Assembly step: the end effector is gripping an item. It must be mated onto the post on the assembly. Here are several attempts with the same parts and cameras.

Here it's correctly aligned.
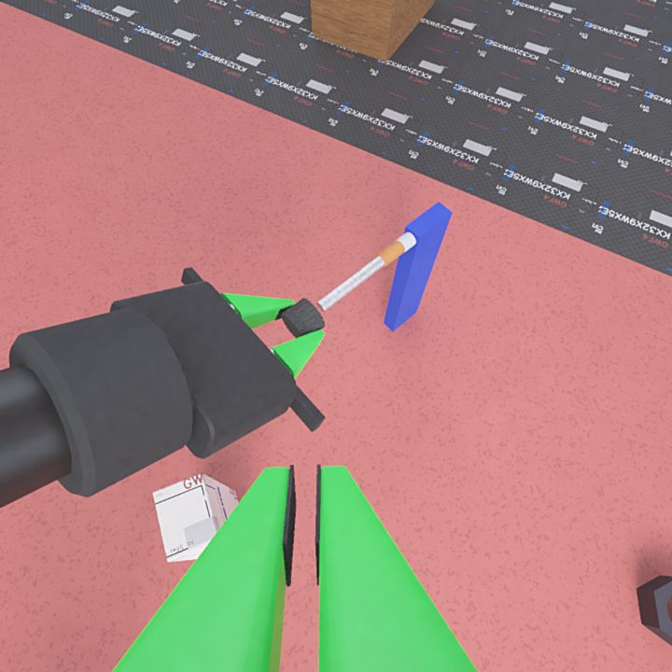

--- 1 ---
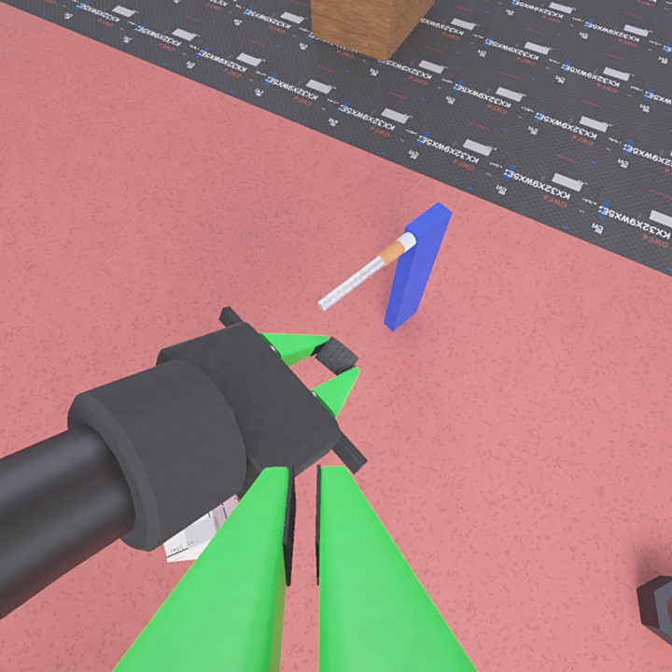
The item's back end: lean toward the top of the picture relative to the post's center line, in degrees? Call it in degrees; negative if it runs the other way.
-12.4
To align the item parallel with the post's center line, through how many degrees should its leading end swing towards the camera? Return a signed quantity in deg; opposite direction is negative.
-11.6
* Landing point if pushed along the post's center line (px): (349, 344)

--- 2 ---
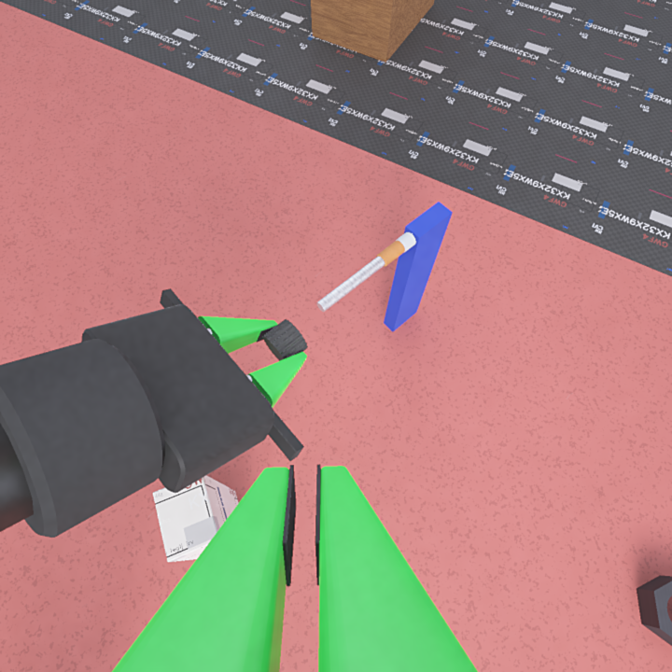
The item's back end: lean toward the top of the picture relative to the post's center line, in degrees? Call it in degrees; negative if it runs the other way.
0.0
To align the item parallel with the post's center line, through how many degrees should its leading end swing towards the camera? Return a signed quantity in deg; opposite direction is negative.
0.0
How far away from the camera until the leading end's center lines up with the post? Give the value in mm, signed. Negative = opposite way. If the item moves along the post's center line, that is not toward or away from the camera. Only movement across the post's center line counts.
1
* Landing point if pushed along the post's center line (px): (324, 311)

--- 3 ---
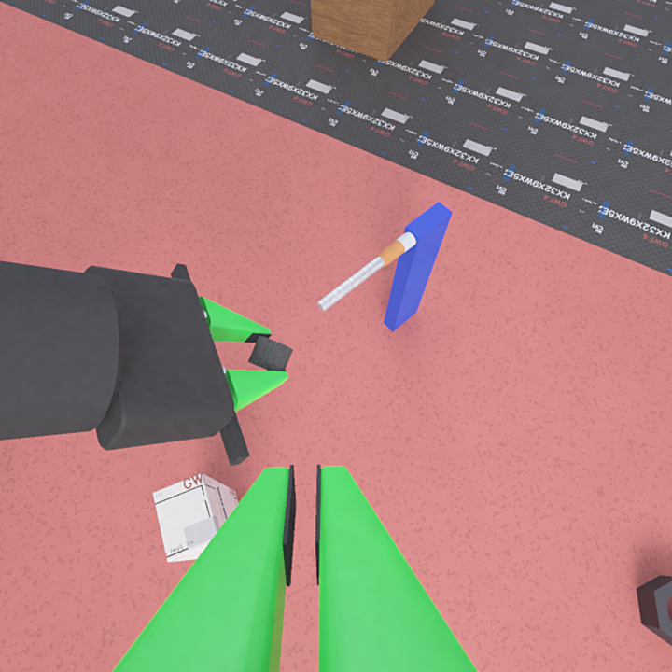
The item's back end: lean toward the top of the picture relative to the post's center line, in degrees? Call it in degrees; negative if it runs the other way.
-29.7
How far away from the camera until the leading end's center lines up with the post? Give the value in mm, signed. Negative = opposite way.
-2
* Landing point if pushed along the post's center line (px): (320, 308)

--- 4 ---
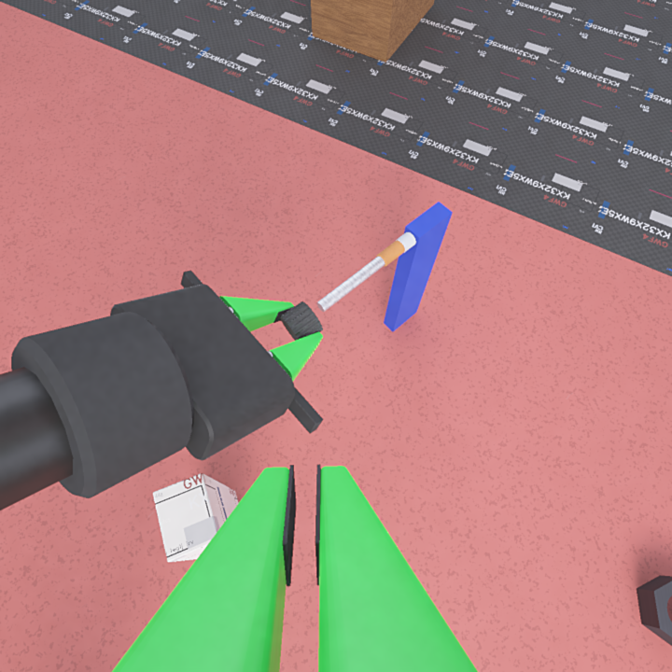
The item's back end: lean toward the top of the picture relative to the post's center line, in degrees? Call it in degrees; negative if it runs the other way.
1.9
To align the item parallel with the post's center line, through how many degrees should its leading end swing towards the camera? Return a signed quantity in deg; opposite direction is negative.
-5.3
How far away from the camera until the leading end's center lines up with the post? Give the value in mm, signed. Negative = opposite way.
-2
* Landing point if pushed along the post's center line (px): (320, 309)

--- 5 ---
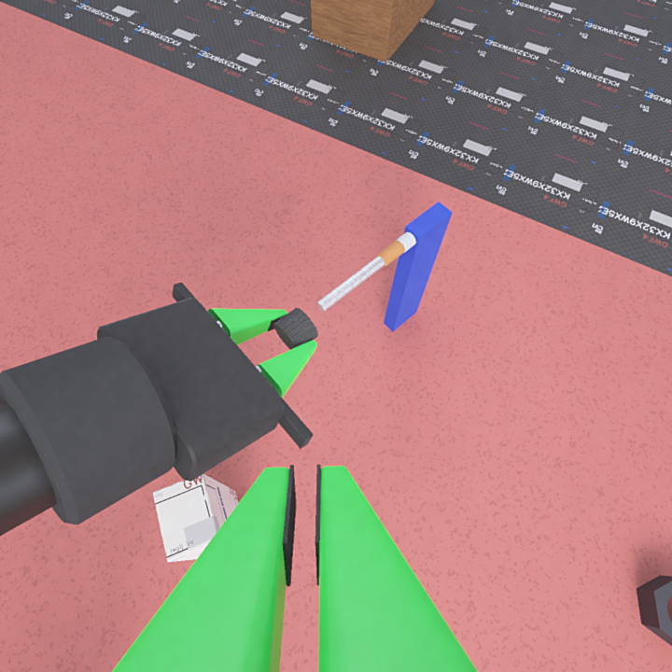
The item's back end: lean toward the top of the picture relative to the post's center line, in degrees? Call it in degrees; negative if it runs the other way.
0.4
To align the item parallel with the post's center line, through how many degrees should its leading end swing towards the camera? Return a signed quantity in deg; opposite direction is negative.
0.7
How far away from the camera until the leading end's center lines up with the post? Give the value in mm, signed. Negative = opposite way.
0
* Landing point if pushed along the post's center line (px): (322, 309)

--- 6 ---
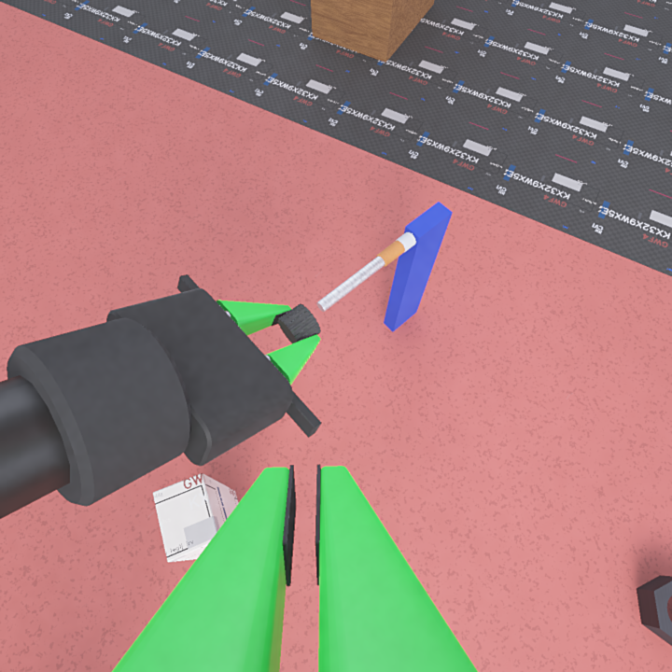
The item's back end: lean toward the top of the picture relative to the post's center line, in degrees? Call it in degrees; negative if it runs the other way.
1.9
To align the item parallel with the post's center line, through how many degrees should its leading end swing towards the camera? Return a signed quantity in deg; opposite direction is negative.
-0.5
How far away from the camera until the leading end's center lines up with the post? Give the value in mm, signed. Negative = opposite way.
-3
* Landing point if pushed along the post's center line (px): (320, 309)

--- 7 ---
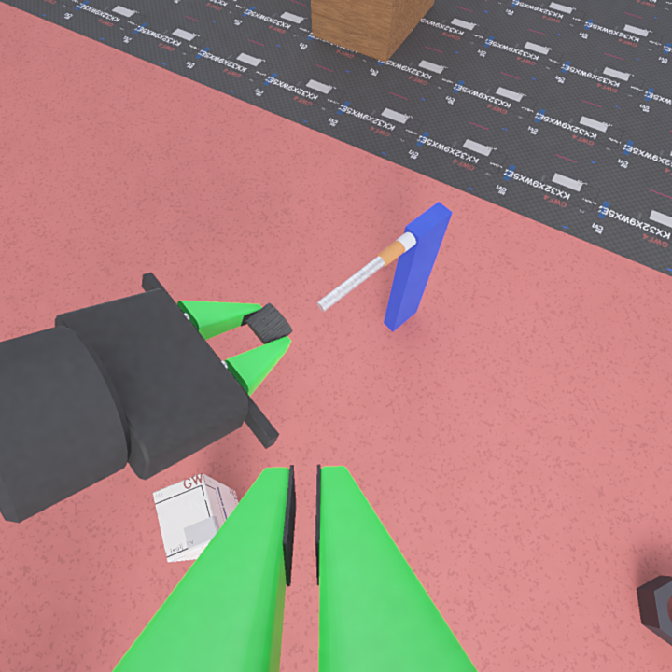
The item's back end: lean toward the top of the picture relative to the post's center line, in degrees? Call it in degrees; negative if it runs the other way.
-2.6
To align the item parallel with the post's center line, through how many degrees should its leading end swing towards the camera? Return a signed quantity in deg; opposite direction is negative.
-3.6
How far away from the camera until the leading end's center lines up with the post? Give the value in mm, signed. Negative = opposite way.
6
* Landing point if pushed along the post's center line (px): (313, 292)
